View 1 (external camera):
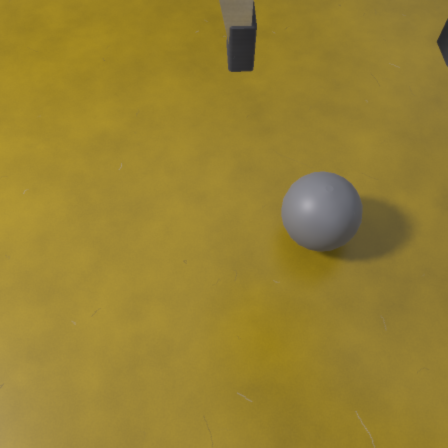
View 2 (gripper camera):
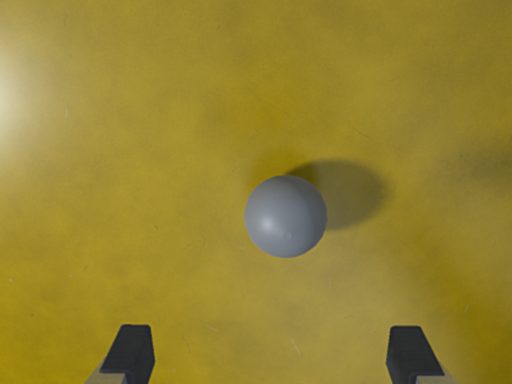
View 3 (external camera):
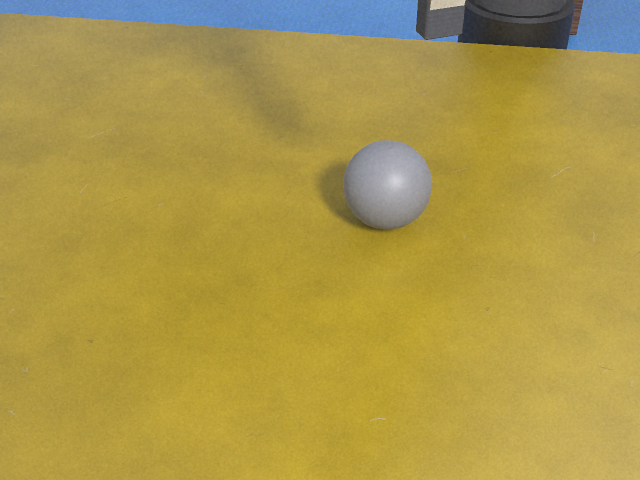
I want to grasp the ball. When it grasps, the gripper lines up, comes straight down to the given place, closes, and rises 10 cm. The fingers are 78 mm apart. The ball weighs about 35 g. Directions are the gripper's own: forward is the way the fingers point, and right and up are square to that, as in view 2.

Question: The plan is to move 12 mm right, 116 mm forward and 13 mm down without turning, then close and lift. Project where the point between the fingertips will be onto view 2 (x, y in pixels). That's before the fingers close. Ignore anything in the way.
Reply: (289, 225)

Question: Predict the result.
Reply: It's held firmly, and lifts cleanly.

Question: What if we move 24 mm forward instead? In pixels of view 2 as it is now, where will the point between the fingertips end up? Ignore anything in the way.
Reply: (269, 301)

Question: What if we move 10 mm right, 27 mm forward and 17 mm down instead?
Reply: (293, 330)

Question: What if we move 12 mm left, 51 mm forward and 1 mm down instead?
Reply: (241, 265)
